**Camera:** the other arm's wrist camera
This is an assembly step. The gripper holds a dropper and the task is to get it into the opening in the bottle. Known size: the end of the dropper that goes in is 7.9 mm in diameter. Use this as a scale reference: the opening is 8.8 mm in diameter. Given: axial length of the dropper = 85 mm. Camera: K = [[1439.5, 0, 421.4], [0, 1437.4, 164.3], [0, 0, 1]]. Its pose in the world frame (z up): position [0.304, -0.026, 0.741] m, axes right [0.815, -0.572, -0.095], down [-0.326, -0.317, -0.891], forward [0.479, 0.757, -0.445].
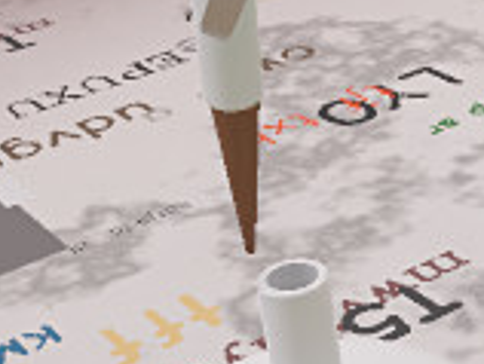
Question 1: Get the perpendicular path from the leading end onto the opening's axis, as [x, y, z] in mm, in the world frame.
[2.1, -9.8, 0.0]
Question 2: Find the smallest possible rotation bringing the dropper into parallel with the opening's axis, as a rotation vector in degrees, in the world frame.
[-2, -3, 0]
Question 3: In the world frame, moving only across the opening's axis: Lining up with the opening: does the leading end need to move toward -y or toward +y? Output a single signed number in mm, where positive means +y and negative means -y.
-9.8
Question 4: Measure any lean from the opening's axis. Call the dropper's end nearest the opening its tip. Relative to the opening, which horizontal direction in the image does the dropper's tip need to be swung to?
Right
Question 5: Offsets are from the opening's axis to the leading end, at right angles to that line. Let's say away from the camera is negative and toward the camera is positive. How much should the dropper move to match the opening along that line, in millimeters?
+8.0 mm
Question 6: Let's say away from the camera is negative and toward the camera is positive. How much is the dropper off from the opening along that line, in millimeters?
-8.0 mm
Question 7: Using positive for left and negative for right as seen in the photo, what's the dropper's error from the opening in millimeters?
+6.0 mm
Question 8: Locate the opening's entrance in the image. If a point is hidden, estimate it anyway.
(292, 276)
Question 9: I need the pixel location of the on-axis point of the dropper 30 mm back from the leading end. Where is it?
(233, 86)
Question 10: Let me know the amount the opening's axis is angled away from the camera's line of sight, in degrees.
60°
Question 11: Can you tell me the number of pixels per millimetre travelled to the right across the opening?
6.2
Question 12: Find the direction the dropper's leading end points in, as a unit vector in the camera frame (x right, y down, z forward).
[0.04, 0.89, 0.45]
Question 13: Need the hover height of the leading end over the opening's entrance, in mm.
1.3 mm
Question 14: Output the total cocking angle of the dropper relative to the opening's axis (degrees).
3°
